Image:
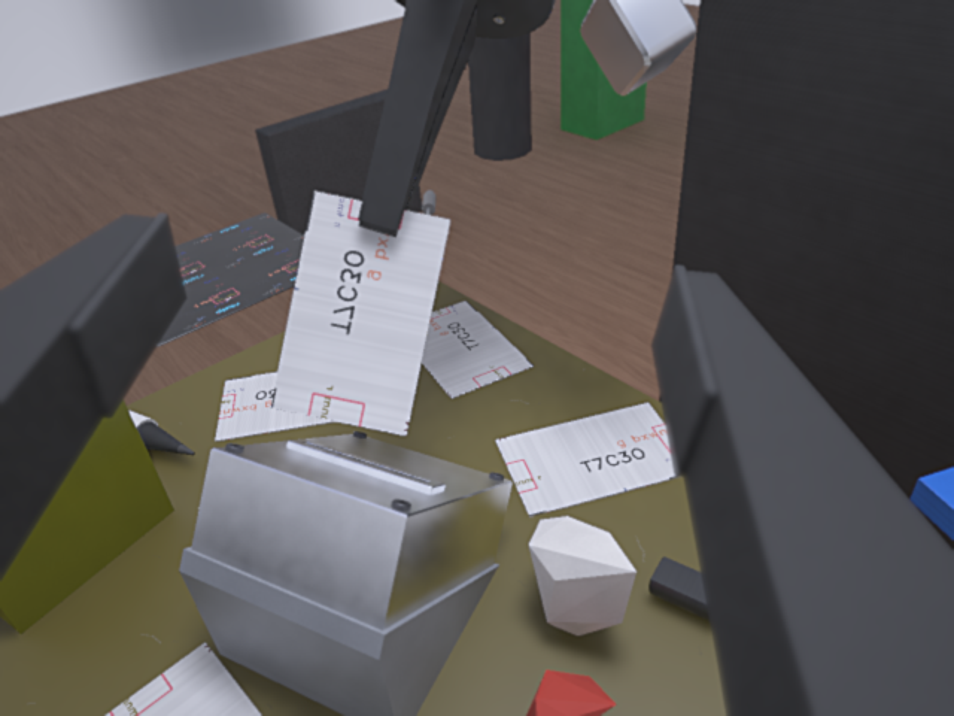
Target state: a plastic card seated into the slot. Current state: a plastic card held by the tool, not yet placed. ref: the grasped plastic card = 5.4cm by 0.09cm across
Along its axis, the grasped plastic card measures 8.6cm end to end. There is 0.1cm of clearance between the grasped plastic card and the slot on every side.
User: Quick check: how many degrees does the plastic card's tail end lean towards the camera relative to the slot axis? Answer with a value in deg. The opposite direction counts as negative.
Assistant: -1

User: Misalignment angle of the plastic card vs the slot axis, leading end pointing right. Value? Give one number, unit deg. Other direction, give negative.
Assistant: 0

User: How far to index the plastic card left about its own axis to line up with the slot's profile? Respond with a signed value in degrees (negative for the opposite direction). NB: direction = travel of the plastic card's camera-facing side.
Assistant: +24

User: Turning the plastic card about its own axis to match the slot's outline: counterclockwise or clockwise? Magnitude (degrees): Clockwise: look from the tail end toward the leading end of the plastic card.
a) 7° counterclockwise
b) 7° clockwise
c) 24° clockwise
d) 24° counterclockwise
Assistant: c

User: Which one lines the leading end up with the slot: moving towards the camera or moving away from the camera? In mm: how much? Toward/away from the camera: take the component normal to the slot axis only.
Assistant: Can't tell exactly from this view: somewhere between 18.0 mm towards and 7.0 mm towards. I'd look again from closer, or from another side.
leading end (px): (338, 421)
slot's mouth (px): (364, 461)
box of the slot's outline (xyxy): [302, 442, 430, 482]
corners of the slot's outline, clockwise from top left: (302, 442), (307, 442), (430, 481), (427, 482)
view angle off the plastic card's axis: 81°
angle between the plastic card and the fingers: 7°
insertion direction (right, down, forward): [-0.21, 0.98, 0.05]

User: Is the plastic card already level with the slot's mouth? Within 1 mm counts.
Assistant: no
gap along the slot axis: 10.6 mm
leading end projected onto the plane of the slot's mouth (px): (333, 448)
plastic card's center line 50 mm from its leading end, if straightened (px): (364, 296)
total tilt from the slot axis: 1°
